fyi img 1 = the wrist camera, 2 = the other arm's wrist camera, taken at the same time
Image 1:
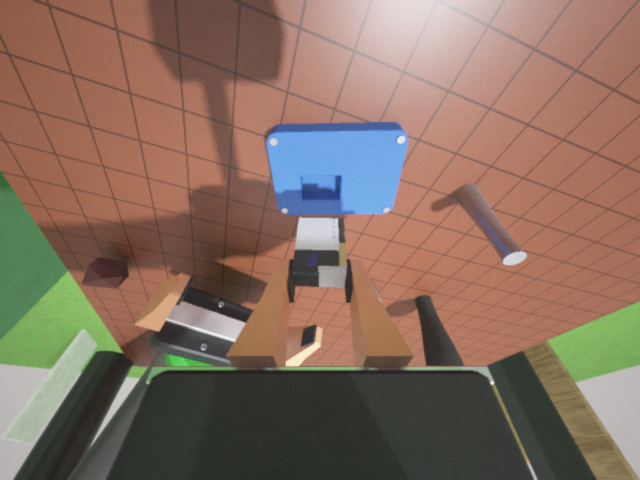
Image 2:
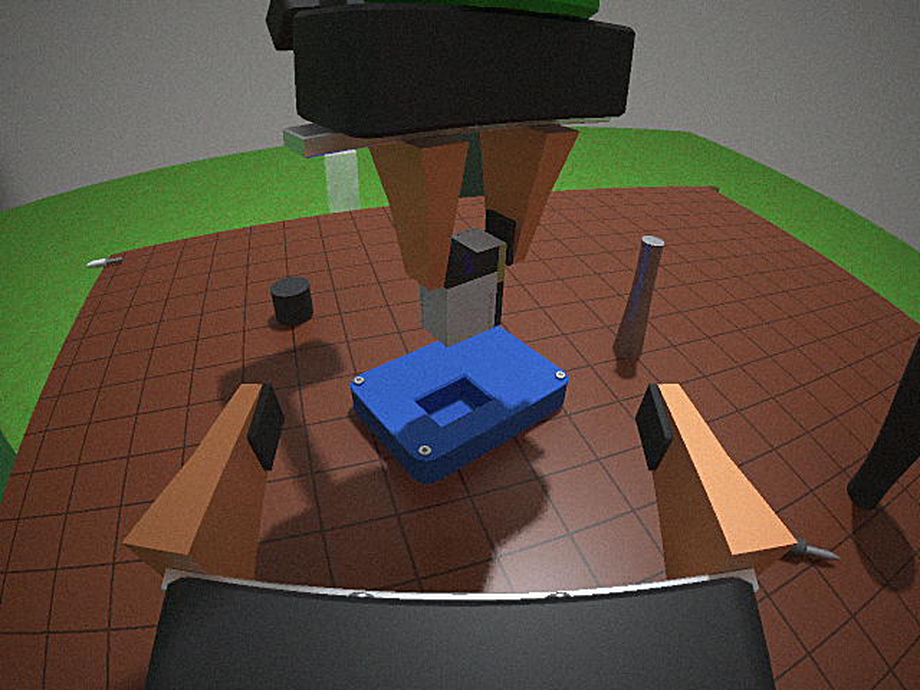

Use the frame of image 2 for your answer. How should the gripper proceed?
Move the held workpiece 2.5 mm to the left and 1.6 mm away from the viewer. Then slide it straight in.
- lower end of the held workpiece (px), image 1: x=321, y=229
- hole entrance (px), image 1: x=320, y=189
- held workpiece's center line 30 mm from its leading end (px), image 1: x=320, y=265
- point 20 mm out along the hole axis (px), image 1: x=320, y=204
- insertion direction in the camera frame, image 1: [0.02, -0.70, 0.72]
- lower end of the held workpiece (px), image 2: x=460, y=325
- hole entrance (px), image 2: x=453, y=398
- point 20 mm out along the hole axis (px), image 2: x=454, y=365
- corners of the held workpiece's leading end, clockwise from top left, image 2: x=420, y=325, x=473, y=304, x=500, y=324, x=447, y=348
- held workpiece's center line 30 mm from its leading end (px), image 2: x=462, y=261
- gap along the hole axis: 43.1 mm
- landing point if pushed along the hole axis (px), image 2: x=458, y=401
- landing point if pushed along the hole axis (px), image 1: x=322, y=192

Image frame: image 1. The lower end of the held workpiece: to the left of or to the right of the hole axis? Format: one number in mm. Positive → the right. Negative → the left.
1.0
